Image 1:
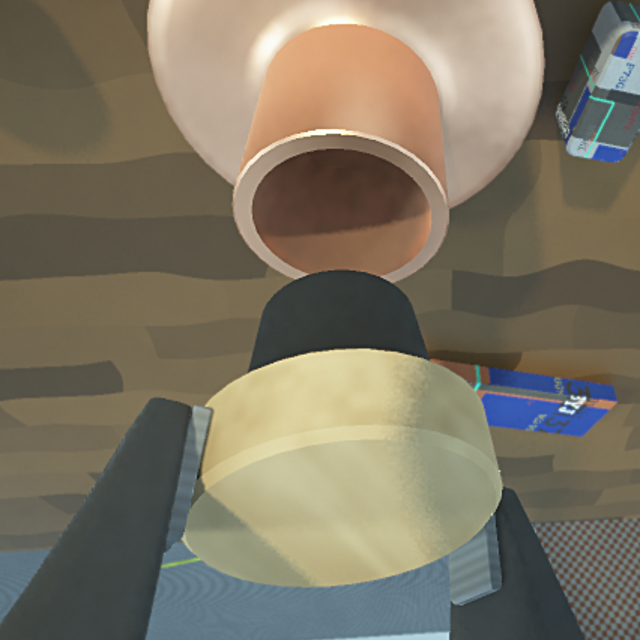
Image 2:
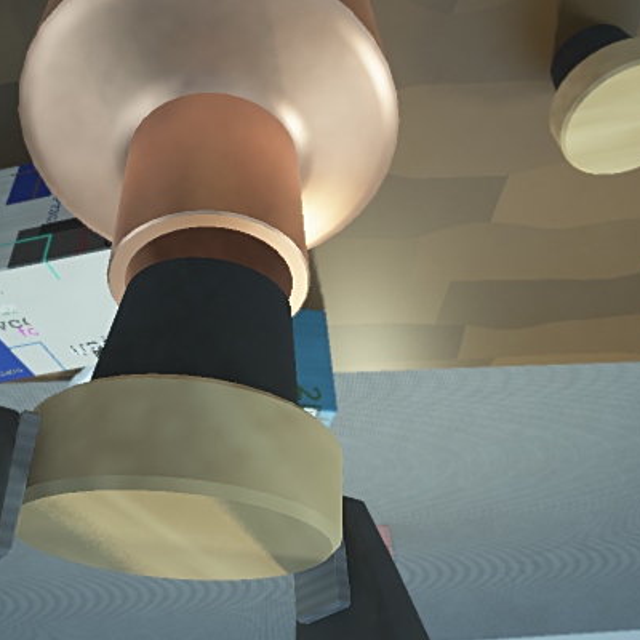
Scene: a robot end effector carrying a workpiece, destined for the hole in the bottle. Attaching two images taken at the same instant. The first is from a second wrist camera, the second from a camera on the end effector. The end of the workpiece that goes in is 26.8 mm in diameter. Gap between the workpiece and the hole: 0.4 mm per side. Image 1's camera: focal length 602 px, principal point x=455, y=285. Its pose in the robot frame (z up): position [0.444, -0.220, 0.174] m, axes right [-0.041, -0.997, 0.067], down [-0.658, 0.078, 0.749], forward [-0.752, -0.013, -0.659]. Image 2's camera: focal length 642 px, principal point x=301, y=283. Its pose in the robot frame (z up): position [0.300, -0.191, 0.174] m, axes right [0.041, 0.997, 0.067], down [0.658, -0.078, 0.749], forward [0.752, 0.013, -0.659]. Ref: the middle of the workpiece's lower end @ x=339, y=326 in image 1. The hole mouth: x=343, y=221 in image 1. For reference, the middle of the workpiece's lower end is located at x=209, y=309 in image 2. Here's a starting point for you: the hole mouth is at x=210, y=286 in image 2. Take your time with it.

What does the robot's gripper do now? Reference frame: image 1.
Swing the workpiece's back end 5 degrees left and 6 degrees away from the camera, pivoting on its leading end. Move the workpiece 0.0007 m left and 0.0100 m toward the camera. Then slide it straight in.
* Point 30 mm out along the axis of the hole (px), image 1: x=330, y=385
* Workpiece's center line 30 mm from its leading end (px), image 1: x=347, y=509
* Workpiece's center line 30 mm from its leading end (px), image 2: x=176, y=526
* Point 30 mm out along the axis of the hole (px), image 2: x=204, y=453
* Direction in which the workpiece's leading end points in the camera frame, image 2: [0.04, -0.80, 0.60]
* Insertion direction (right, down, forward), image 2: [-0.07, -0.75, 0.66]
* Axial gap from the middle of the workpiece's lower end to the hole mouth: 0.0130 m
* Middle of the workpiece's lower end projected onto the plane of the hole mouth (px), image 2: x=211, y=244
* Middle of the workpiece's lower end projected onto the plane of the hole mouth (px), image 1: x=344, y=265
